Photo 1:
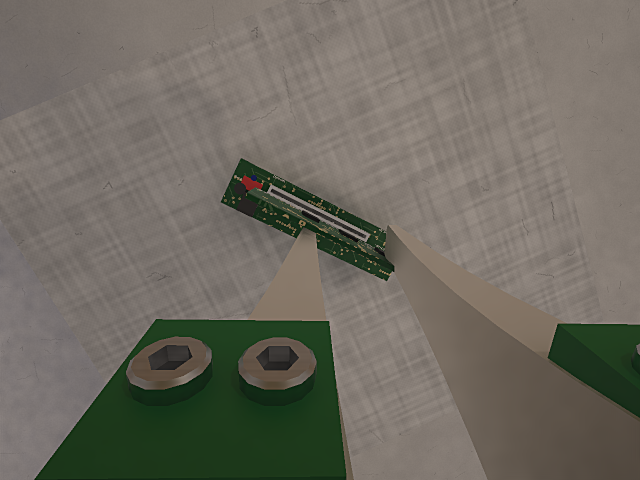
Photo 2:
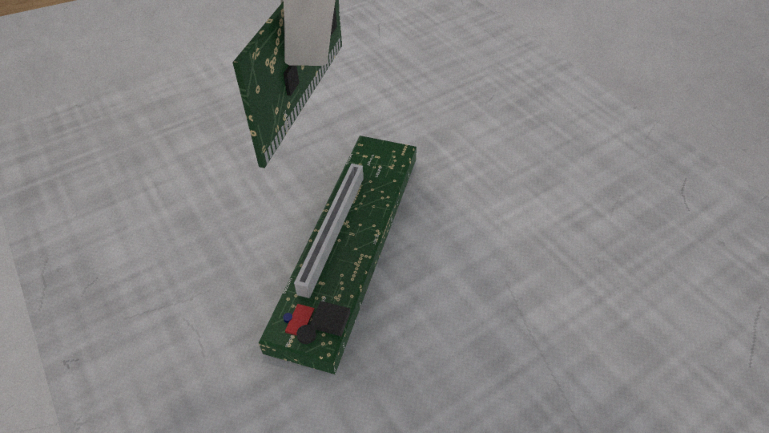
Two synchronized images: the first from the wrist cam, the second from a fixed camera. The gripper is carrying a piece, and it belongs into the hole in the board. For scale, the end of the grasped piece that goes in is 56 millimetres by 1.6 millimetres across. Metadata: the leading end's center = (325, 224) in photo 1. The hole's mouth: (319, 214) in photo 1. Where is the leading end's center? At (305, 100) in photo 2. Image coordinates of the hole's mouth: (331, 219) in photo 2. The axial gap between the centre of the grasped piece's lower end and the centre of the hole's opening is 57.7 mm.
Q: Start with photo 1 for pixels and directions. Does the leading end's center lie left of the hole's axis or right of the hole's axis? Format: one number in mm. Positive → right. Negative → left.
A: -4

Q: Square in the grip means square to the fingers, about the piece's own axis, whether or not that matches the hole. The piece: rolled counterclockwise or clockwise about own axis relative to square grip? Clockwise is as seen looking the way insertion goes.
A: clockwise

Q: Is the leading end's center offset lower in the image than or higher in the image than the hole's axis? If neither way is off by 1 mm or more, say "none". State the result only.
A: higher

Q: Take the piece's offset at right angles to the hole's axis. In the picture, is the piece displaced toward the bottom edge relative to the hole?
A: No
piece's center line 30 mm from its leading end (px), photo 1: (338, 241)
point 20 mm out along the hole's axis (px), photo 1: (324, 219)
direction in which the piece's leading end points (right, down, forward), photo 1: [-0.11, -0.19, 0.98]
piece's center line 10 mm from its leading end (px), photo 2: (300, 70)
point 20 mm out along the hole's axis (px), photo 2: (326, 181)
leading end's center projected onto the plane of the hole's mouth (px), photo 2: (324, 229)
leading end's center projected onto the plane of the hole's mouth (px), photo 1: (311, 208)

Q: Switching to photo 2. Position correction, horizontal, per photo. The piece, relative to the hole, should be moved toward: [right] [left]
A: Right

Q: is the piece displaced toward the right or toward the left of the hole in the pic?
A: toward the left
